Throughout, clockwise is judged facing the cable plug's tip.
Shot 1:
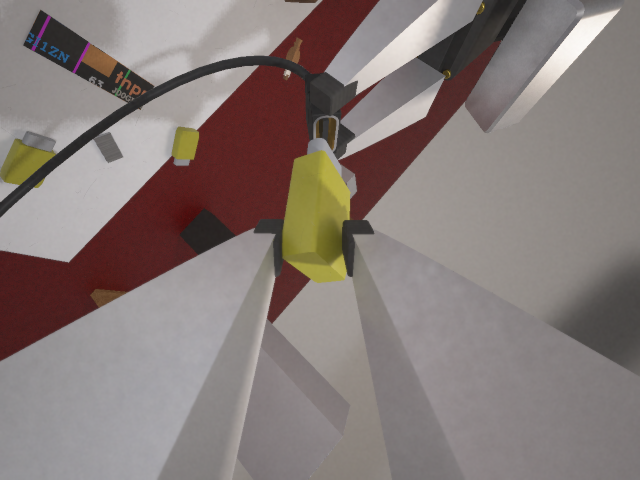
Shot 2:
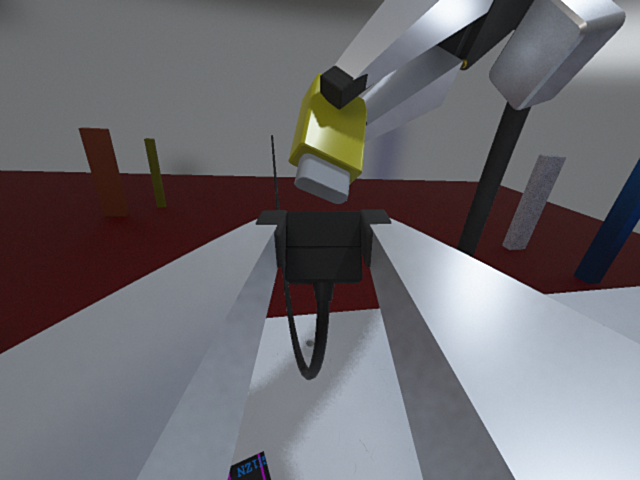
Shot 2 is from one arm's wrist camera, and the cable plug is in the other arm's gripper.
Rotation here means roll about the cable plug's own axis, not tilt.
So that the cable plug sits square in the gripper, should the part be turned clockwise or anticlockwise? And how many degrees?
Anticlockwise, 28.2 degrees
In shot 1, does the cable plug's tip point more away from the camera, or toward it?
Away
